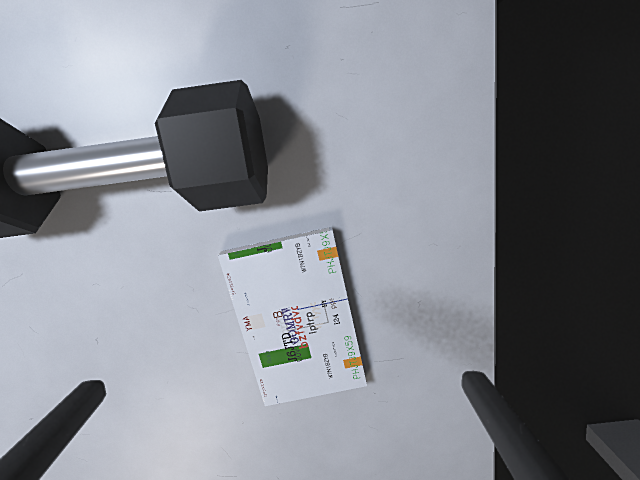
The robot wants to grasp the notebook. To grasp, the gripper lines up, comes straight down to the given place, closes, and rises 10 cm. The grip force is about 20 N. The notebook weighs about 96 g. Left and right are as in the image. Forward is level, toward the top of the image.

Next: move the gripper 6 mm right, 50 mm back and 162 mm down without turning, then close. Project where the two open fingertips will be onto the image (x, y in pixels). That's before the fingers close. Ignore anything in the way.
(244, 305) and (381, 302)

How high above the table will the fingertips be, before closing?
4 mm

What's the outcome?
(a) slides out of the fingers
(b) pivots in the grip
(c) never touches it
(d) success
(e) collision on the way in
e

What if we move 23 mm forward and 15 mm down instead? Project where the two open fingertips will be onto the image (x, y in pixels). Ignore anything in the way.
(121, 295) and (450, 287)

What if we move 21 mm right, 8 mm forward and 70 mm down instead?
(230, 275) and (450, 270)

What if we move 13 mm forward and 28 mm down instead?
(144, 305) and (435, 298)

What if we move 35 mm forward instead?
(85, 276) and (474, 267)

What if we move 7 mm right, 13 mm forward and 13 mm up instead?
(95, 377) and (512, 367)

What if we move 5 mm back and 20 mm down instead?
(140, 363) and (439, 356)

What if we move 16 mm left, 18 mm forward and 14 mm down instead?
(71, 312) and (401, 304)
